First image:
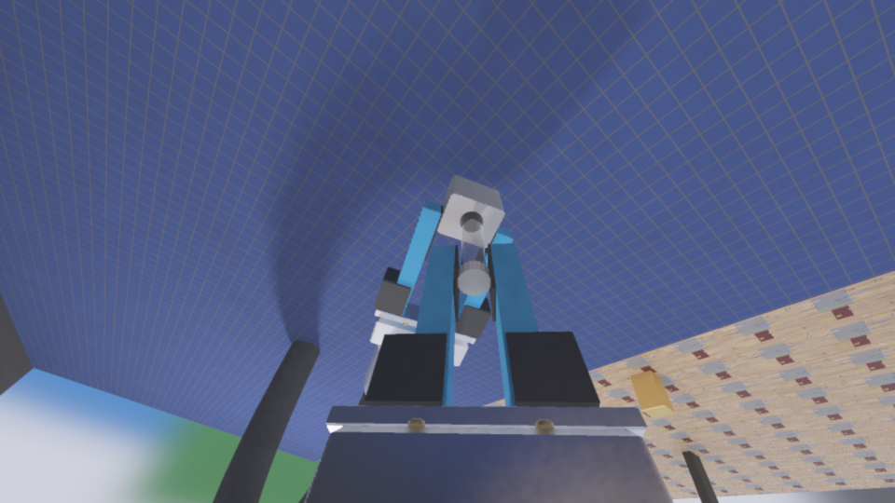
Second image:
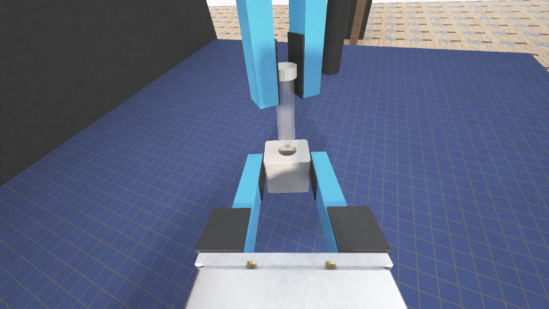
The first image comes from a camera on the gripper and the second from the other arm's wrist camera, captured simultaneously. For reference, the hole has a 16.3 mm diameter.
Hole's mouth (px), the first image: (471, 222)
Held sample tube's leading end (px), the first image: (471, 221)
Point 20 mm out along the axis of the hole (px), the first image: (472, 236)
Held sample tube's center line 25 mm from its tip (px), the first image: (472, 238)
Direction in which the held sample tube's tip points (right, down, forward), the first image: [0.05, -0.53, 0.85]
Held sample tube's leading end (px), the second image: (287, 149)
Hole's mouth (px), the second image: (287, 150)
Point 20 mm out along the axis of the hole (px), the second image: (286, 130)
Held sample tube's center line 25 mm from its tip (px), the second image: (286, 124)
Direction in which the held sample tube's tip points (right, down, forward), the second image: [0.08, 0.77, 0.63]
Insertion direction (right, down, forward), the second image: [0.07, 0.77, 0.63]
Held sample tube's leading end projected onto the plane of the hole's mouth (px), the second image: (287, 149)
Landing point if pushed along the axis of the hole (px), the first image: (471, 221)
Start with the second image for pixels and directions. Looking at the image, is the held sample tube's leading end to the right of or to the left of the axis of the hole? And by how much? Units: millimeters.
0.1 mm left
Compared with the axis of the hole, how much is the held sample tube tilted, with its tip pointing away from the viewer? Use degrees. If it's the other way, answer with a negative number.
0.2
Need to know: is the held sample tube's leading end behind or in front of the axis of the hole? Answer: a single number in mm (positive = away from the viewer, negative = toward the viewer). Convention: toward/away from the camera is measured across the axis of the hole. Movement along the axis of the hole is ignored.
0.9
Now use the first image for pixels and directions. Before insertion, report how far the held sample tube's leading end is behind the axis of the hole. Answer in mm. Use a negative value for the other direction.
-0.8
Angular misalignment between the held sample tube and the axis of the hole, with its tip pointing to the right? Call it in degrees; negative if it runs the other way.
0.4
